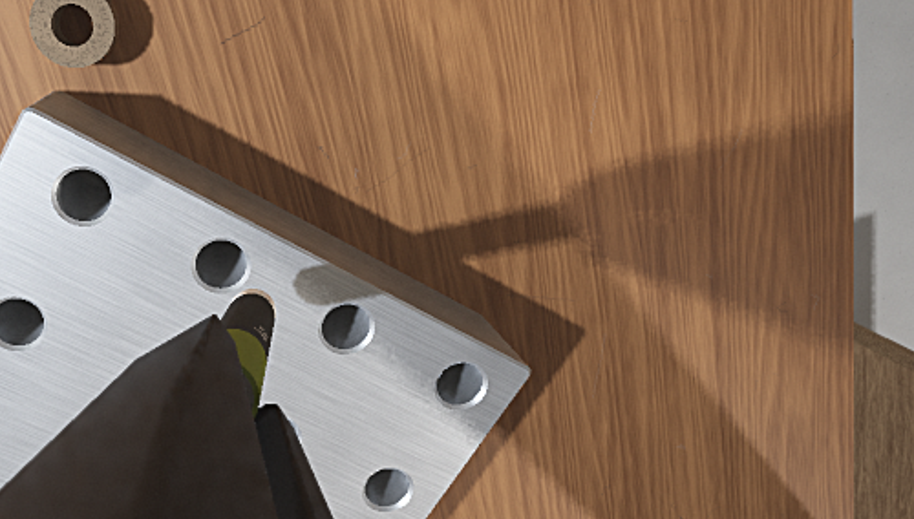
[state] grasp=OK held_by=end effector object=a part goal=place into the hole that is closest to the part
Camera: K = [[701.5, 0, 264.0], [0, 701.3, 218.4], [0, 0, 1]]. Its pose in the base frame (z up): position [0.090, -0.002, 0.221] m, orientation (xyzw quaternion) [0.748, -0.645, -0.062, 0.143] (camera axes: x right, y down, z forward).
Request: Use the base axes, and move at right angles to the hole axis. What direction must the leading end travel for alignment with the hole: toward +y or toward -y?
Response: +y
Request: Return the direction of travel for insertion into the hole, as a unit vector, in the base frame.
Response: [0.00, 0.00, -1.00]
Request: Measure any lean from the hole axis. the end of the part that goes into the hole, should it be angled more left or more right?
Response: left
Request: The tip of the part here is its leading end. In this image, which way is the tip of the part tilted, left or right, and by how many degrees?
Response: Right, 6.0 degrees
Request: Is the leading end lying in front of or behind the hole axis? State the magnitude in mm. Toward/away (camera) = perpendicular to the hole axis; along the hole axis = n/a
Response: Behind, 5.5 mm
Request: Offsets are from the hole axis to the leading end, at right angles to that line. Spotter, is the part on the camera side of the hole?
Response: No
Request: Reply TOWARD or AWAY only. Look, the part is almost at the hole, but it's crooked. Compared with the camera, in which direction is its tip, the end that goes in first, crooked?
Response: AWAY
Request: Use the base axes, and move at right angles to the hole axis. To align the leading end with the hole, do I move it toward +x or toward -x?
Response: +x
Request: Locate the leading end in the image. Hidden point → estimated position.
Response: (253, 311)
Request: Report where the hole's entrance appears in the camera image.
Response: (221, 265)
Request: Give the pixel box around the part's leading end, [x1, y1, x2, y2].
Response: [234, 292, 272, 329]
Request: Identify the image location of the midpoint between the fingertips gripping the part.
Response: (216, 392)
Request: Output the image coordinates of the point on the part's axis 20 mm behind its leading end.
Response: (247, 325)
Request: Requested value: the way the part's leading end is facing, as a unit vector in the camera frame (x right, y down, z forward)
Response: [0.05, -0.03, 1.00]
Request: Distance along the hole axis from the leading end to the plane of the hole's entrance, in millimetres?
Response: 20.5 mm
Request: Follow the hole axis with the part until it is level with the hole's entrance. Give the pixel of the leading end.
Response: (247, 280)
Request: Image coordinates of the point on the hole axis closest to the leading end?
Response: (223, 295)
